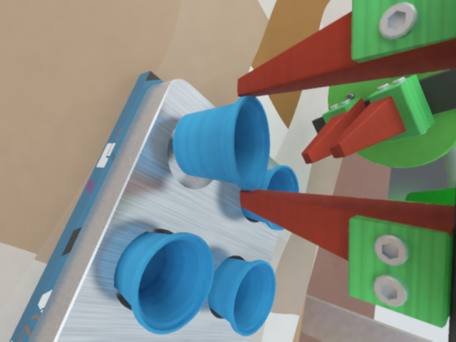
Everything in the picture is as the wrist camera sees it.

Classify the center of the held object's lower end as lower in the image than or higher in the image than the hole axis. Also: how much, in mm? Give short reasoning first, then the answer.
Leading end at (192, 144), hole at (197, 153)
Gap along the axis ≈ 4.5 mm
Pushed straight in, it lands at (185, 145)
Its miss has a component of 8.7 px toward the top of the picture
Scale that way ≈ 2.53 px/mm
Offset = 8.7 / 2.53 = 3.4 mm
=> 3.4 mm higher

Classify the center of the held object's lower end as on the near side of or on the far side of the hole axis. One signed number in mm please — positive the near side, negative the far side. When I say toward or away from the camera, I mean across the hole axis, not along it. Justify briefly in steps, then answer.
Leading end at (192, 144), hole at (197, 153)
Gap along the axis ≈ 4.5 mm
Pushed straight in, it lands at (185, 145)
Its miss has a component of 11.9 px to the near side
Scale that way ≈ 1.95 px/mm
Offset = 11.9 / 1.95 = 6.1 mm
=> +6.1

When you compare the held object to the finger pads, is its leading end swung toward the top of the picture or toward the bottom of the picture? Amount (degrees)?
0 degrees

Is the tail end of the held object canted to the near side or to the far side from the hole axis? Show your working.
If it were straight, the held object would be seen about 40° from end-on
It's seen about 54° from end-on
Its tail end leans 54 - 40 = 14° to the far side, so its leading end points to the near side
=> Far side

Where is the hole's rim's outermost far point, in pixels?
(222, 153)

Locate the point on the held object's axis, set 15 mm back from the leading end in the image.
(227, 144)

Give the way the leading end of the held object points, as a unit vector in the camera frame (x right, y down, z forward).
[-0.88, -0.03, 0.48]

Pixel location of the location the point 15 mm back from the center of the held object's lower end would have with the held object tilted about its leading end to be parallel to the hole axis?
(221, 144)
